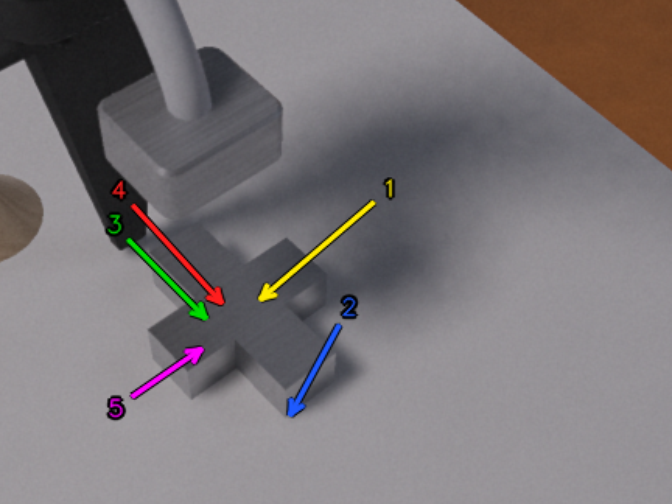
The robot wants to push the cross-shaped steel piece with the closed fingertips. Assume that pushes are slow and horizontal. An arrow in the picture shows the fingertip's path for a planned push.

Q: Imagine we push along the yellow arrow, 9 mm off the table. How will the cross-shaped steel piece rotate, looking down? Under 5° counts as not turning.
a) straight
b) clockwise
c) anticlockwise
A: a
